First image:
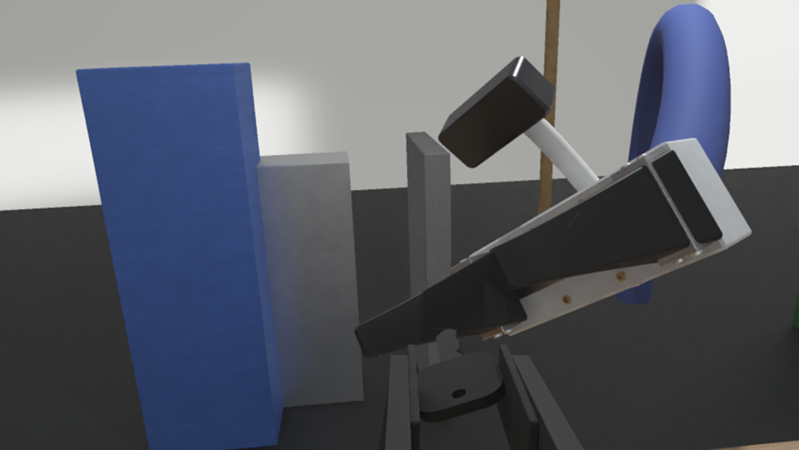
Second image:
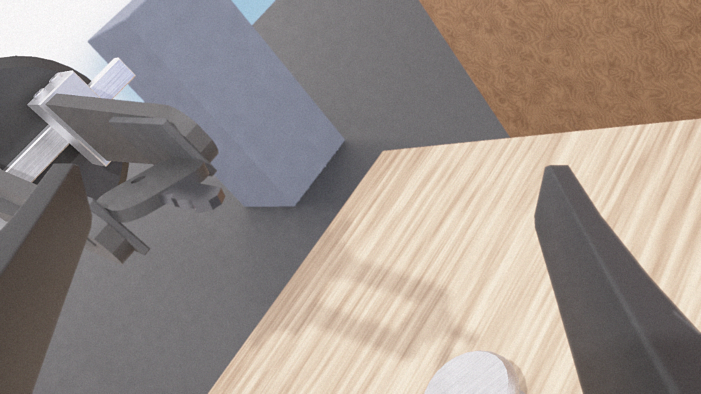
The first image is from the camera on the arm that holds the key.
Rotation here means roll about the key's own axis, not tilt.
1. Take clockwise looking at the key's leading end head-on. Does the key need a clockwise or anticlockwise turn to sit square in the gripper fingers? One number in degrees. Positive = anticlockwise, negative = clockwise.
19
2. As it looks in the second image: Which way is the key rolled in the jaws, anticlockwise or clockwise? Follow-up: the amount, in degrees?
19 degrees clockwise
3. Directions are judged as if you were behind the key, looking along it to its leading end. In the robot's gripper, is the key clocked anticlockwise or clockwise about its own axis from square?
anticlockwise
